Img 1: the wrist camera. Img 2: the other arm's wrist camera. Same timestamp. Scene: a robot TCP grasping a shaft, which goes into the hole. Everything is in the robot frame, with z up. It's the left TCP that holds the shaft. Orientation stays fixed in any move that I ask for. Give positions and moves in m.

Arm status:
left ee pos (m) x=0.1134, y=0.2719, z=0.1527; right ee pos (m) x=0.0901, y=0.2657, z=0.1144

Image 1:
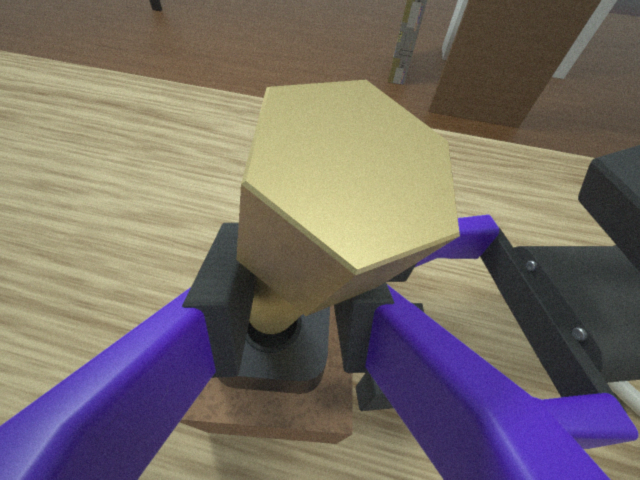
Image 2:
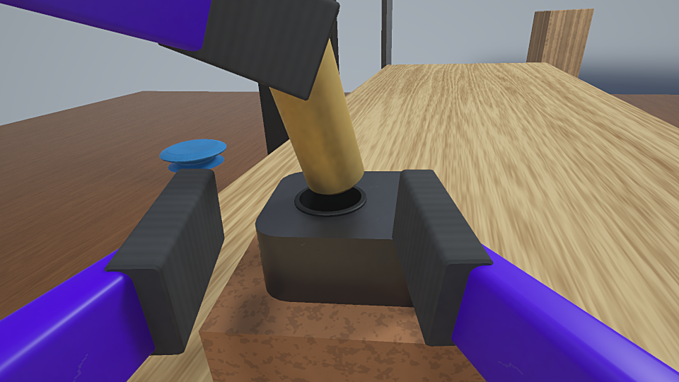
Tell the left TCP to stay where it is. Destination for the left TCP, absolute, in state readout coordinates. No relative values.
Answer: x=0.1134, y=0.2719, z=0.1527
